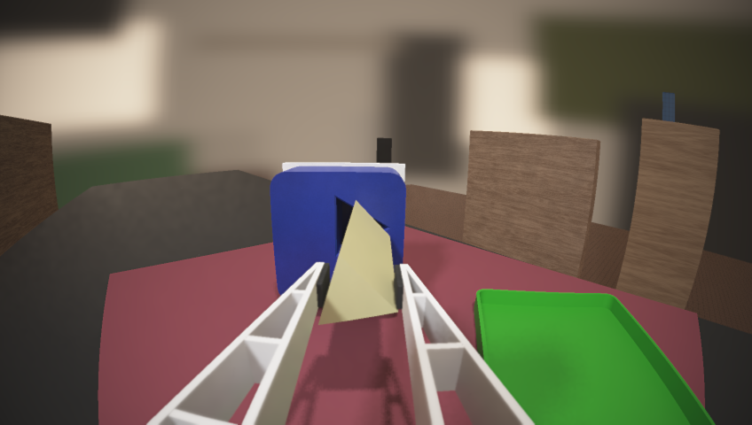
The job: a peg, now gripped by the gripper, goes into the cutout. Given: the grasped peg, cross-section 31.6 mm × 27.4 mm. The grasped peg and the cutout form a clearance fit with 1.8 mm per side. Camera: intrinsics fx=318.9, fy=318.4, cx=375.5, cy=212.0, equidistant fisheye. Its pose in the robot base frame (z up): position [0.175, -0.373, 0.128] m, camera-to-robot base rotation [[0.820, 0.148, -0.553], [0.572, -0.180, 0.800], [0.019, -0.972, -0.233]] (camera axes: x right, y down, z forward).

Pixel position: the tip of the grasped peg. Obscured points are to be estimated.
[362, 227]
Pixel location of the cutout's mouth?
[353, 227]
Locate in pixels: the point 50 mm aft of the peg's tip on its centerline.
[357, 258]
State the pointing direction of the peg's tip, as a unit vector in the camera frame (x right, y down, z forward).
[0.00, -0.25, 0.97]
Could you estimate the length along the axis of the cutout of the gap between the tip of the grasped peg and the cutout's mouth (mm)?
0.4 mm
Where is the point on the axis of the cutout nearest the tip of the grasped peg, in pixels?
[353, 227]
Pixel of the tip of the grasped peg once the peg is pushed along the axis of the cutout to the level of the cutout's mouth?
[362, 227]
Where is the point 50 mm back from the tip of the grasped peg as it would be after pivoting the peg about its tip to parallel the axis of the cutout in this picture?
[358, 256]
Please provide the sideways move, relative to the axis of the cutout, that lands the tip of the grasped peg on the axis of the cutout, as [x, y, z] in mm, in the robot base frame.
[-4.7, -3.3, 0.0]
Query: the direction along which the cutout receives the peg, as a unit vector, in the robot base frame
[-0.57, 0.82, 0.00]
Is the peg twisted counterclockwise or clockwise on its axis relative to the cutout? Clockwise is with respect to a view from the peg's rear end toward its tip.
clockwise
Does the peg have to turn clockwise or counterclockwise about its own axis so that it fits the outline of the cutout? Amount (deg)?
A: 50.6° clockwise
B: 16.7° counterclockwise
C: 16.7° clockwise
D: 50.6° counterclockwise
B
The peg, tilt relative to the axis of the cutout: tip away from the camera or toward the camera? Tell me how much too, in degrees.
toward, 1.1°
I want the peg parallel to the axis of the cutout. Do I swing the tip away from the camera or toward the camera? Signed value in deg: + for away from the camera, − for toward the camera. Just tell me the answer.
1.1
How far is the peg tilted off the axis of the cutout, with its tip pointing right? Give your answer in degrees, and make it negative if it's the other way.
0.0
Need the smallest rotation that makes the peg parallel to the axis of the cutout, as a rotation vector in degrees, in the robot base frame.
[-1, -1, 0]
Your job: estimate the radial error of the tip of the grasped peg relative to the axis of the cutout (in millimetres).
5.7 mm
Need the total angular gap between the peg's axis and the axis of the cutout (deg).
1.1°
